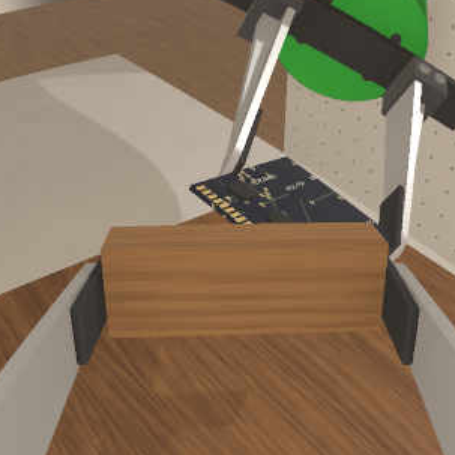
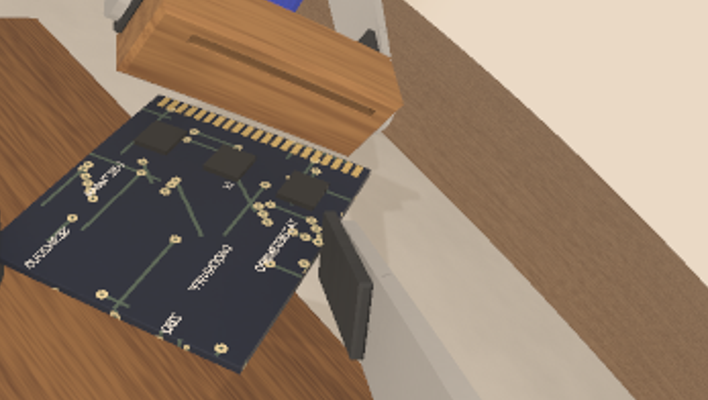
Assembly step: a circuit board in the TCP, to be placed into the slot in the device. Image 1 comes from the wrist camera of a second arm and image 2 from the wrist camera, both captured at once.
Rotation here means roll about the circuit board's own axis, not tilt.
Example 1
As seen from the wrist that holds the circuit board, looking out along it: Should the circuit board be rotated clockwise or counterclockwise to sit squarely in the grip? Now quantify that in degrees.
Counterclockwise, 3°
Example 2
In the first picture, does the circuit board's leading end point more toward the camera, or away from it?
Toward
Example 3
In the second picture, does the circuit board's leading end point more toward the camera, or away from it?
Away
